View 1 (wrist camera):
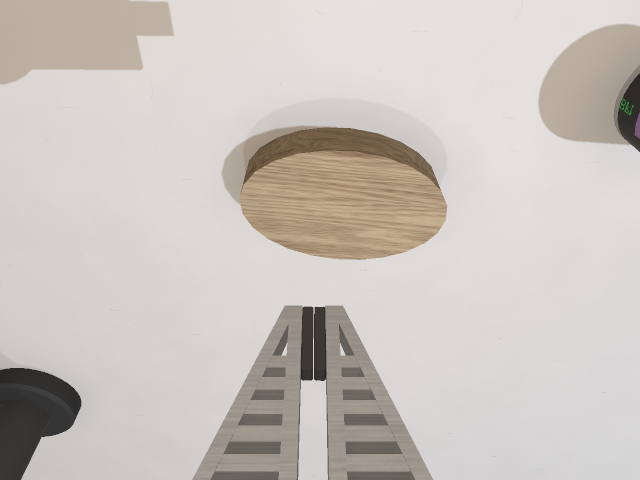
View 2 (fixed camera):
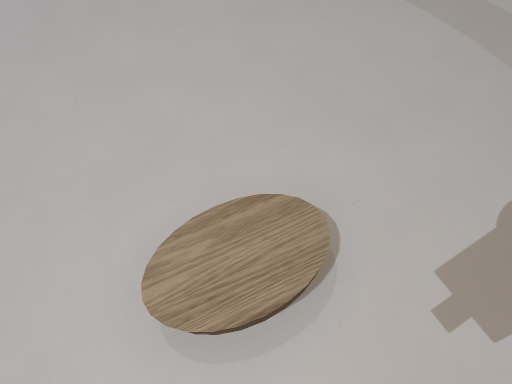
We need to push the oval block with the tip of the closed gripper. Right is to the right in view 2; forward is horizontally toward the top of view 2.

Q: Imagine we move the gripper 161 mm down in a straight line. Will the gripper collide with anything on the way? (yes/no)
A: no
